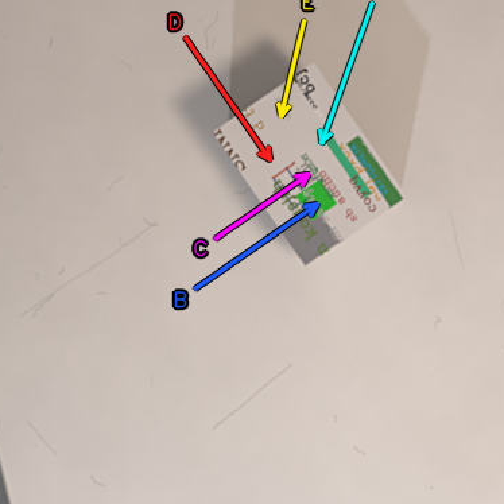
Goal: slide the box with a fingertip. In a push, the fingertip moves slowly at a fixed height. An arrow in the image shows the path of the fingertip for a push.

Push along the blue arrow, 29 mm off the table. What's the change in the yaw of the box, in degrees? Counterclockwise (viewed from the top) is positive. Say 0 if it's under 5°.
15

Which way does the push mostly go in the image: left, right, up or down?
right

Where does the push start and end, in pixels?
From (195, 288) to (316, 204)
